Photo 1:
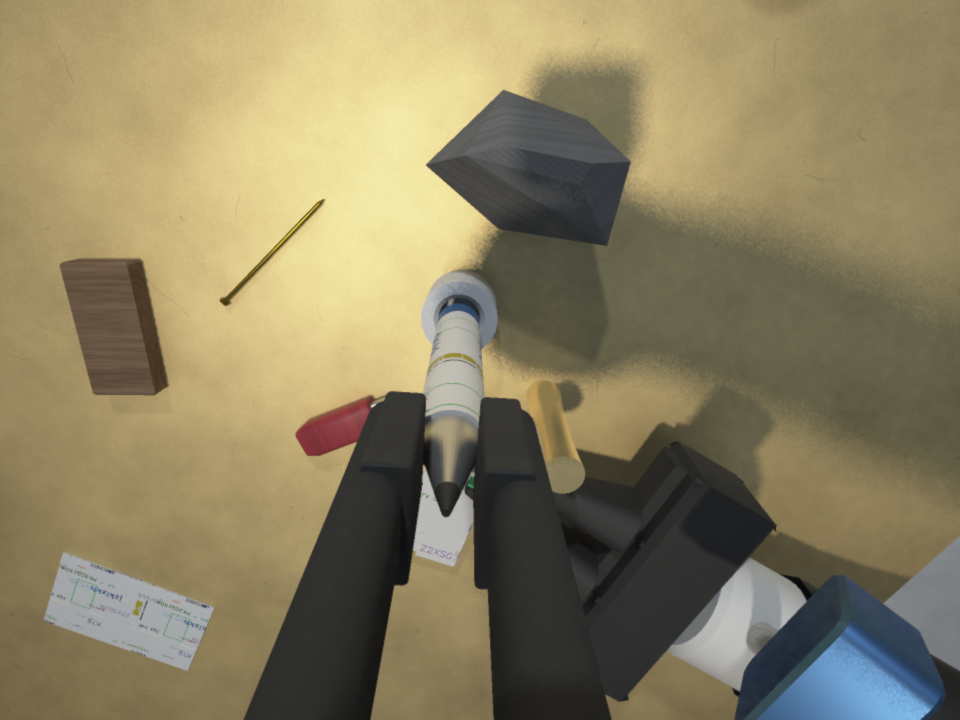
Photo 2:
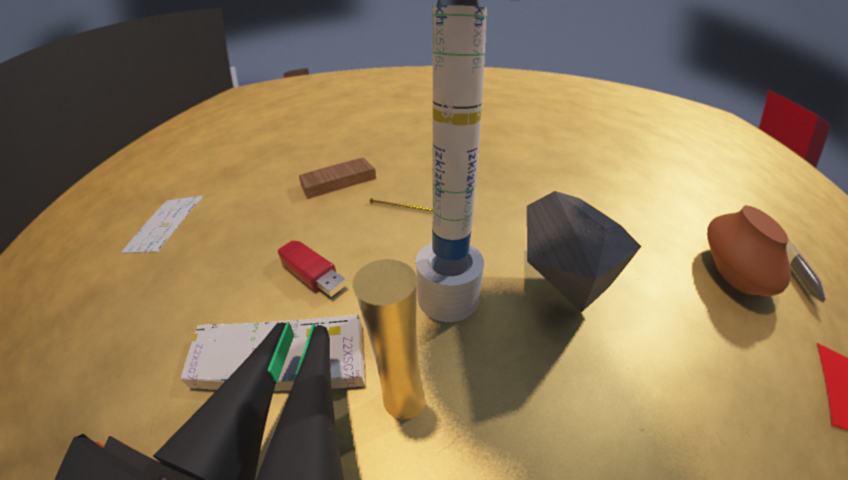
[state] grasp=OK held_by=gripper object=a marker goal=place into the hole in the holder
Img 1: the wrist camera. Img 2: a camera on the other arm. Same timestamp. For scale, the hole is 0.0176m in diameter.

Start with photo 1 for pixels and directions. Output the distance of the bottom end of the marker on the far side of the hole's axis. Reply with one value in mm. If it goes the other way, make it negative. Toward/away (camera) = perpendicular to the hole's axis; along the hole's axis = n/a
-0.1
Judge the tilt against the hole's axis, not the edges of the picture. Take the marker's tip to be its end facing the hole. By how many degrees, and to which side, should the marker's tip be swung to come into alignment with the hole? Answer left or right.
2 degrees, right
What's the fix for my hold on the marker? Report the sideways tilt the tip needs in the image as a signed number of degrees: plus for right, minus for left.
2°
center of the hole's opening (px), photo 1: [459, 319]
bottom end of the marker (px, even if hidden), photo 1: [458, 323]
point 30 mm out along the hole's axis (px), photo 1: [455, 341]
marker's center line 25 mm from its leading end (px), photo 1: [457, 342]
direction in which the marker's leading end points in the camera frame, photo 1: [-0.02, -0.34, 0.94]
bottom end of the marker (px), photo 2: [450, 249]
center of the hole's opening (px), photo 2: [450, 260]
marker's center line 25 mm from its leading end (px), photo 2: [453, 202]
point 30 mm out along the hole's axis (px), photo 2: [452, 205]
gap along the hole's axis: 6.7 mm
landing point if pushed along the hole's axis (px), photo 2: [450, 260]
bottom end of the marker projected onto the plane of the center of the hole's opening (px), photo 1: [459, 319]
